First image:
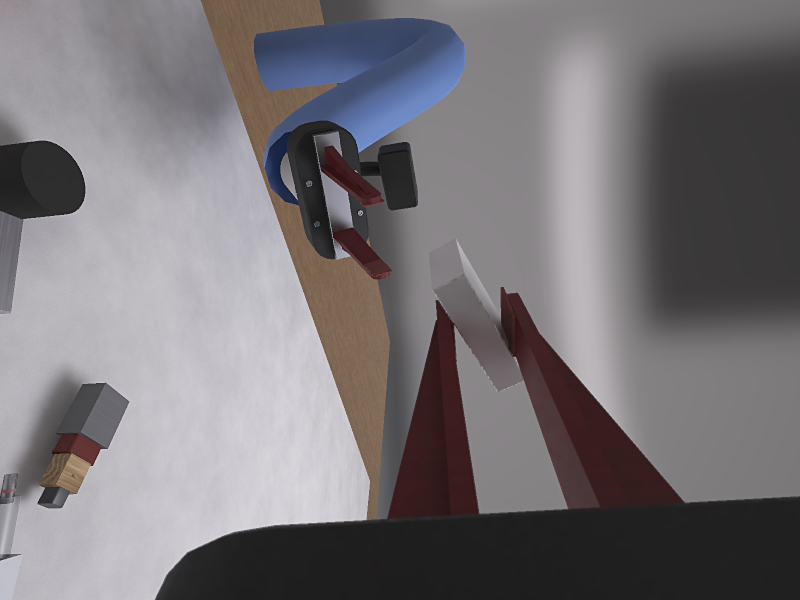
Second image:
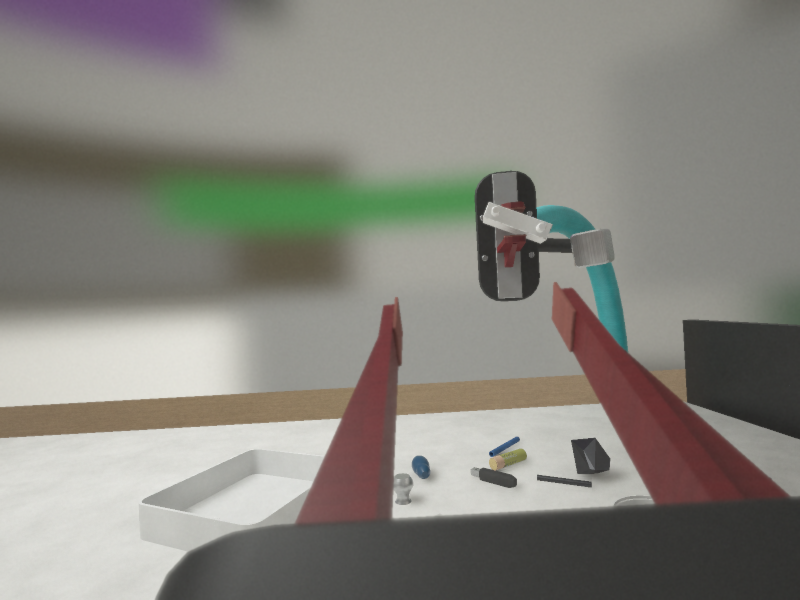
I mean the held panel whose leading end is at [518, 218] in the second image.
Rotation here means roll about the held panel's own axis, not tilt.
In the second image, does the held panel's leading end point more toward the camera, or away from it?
toward
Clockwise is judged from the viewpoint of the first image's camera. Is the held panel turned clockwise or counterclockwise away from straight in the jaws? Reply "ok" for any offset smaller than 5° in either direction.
counterclockwise
